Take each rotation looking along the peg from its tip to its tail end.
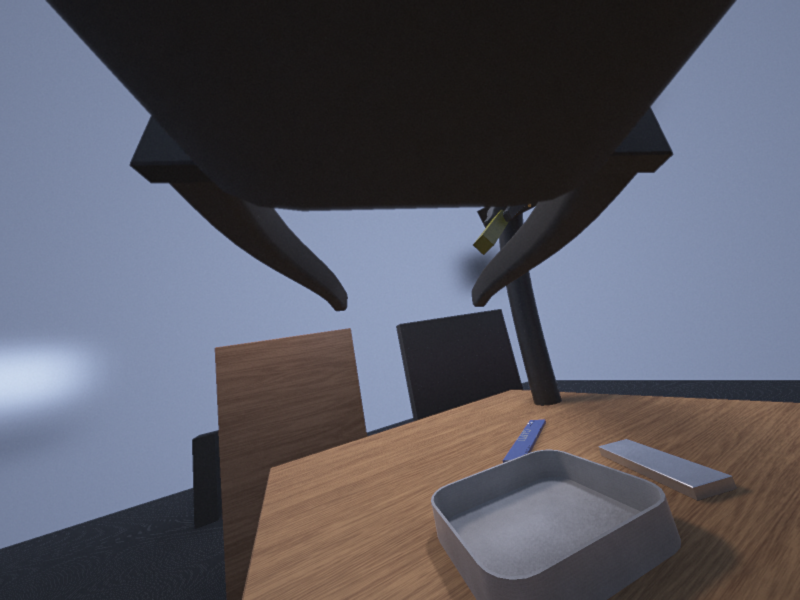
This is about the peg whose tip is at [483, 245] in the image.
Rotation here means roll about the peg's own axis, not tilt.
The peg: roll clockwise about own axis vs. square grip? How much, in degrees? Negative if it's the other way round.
-20
